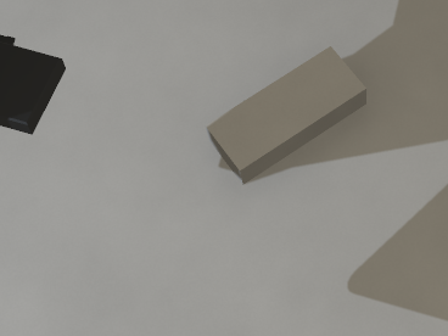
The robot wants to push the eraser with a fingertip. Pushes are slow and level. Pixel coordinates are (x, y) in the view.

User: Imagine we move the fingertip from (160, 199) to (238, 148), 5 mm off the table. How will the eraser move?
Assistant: It slides along with almost no turn.
